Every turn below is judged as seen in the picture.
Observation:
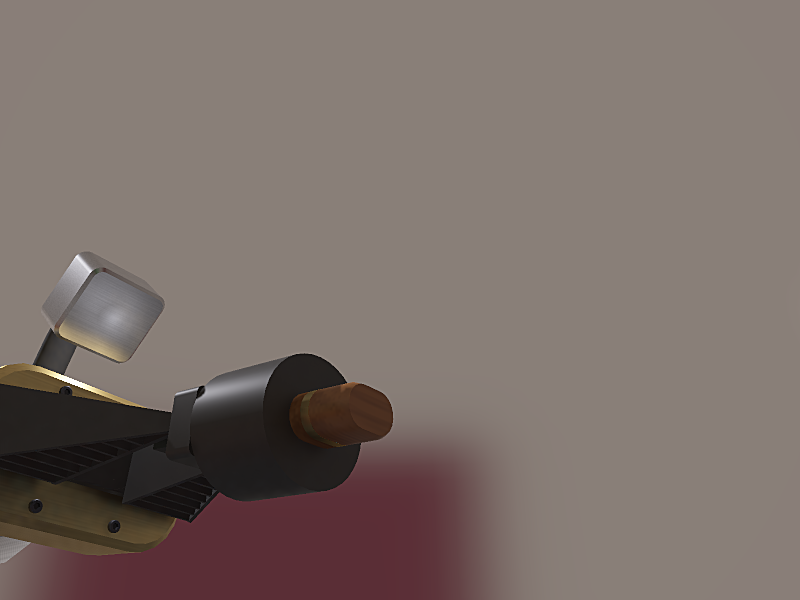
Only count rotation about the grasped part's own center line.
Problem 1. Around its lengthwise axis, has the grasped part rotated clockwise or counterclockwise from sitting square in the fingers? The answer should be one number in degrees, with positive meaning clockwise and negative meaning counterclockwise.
-2
